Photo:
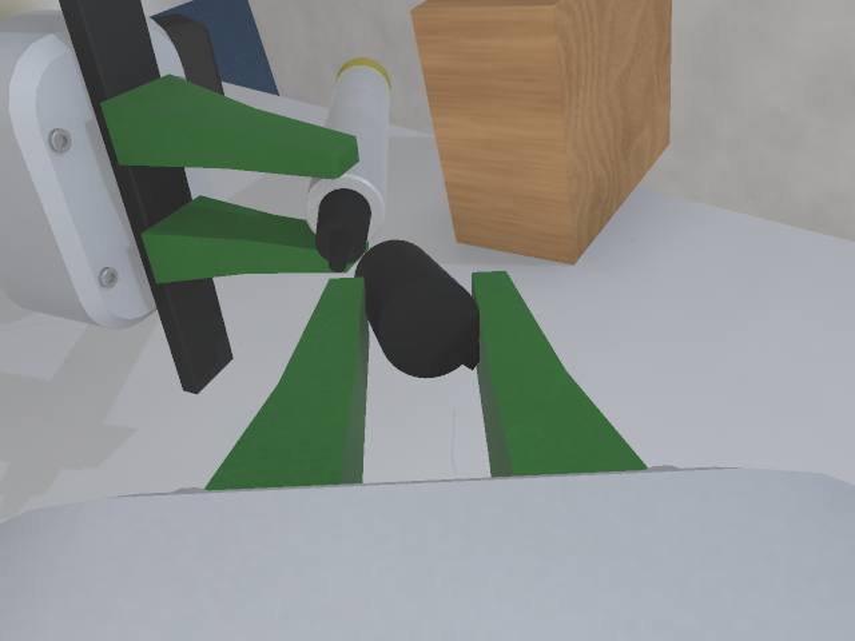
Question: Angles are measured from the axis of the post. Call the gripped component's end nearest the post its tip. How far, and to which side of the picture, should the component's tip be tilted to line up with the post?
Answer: 8° to the right

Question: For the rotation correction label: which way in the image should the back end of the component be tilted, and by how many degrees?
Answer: Left, 8°

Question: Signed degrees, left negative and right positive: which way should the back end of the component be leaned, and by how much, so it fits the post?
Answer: -8°

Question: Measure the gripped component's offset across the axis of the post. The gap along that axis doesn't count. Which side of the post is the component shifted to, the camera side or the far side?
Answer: The camera side, 5 mm.

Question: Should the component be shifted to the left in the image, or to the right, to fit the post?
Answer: It should be shifted to the left.

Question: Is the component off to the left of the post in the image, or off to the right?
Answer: It's off to the right.

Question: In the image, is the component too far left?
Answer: No

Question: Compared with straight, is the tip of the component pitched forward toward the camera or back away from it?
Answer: The tip is pitched back away from the camera.

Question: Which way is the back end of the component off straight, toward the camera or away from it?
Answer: Toward the camera, by 18°.

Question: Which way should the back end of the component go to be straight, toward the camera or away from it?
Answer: Away from the camera, by 18°.
